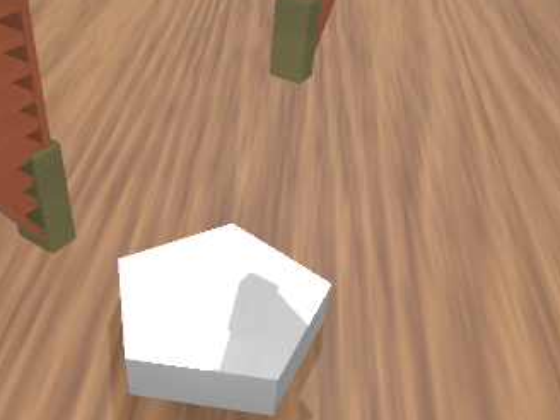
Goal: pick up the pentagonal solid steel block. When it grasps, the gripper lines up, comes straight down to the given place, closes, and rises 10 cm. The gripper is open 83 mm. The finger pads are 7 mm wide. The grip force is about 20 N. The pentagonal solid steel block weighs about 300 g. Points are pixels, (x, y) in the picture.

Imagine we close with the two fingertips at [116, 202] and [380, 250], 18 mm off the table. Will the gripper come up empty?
Yes.
